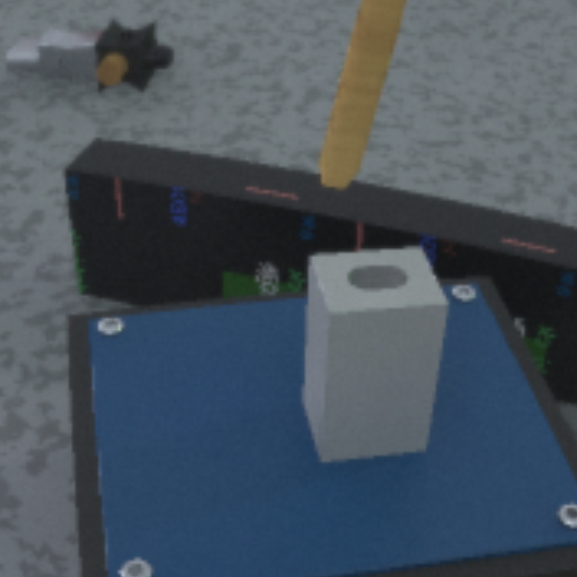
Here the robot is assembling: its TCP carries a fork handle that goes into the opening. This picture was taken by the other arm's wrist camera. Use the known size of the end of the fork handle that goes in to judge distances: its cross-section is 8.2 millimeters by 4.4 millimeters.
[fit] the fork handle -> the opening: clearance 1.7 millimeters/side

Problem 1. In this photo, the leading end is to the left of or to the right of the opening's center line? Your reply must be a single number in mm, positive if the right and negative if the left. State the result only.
-9.6
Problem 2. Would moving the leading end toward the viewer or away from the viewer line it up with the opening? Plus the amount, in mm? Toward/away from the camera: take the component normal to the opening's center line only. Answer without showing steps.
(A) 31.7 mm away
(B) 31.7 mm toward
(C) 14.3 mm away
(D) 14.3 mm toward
D
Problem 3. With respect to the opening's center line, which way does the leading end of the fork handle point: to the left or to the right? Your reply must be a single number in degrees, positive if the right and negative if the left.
-10
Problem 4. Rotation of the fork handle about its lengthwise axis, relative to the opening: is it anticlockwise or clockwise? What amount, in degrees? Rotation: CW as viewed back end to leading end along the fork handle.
Unclear from this view: somewhere between 22° clockwise and 9° anticlockwise. I'd look again from closer, or from another side.
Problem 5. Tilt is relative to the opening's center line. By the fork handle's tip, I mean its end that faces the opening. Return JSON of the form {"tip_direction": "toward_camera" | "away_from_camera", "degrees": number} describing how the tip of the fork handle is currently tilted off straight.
{"tip_direction": "toward_camera", "degrees": 3}
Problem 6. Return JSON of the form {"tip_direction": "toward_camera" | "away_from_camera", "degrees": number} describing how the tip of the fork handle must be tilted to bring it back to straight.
{"tip_direction": "away_from_camera", "degrees": 3}
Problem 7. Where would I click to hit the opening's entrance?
x=377, y=277
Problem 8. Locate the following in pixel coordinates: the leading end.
x=334, y=184
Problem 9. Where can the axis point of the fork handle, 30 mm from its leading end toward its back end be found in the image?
x=371, y=45
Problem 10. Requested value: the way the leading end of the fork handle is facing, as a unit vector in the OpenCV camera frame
[-0.21, 0.68, 0.70]
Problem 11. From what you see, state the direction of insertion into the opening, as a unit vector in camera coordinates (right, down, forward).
[-0.02, 0.67, 0.74]
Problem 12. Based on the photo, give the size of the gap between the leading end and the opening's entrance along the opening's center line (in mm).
11.5 mm
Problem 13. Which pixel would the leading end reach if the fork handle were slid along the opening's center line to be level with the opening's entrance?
x=331, y=233
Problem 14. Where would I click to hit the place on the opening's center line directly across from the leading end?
x=382, y=226
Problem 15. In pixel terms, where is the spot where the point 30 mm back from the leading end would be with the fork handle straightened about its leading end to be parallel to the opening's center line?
x=341, y=43
